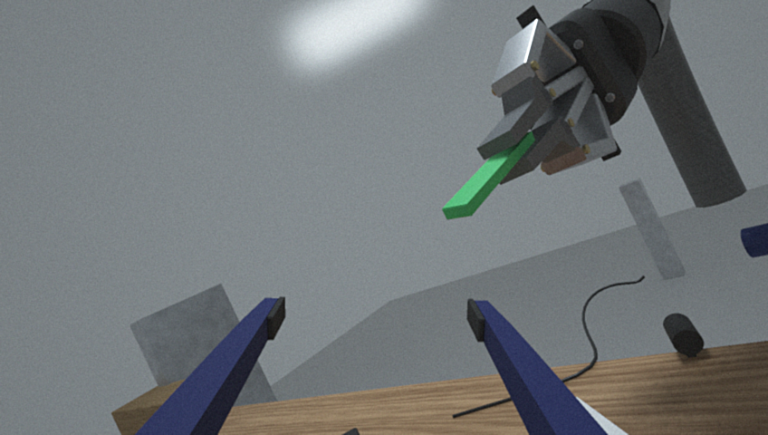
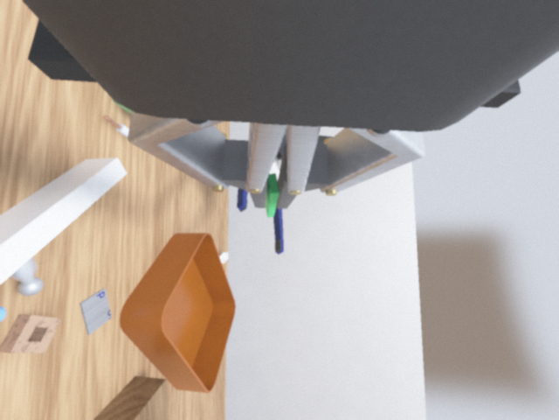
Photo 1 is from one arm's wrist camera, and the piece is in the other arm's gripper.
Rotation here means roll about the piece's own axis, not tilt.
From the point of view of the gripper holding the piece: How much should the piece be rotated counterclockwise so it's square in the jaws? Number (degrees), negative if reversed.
-11

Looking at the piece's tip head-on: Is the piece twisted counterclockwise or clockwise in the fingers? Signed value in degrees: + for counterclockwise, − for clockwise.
-11

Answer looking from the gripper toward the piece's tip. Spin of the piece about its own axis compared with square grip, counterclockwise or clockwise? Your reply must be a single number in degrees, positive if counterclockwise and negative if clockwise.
+11

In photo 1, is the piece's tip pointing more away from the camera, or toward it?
Toward
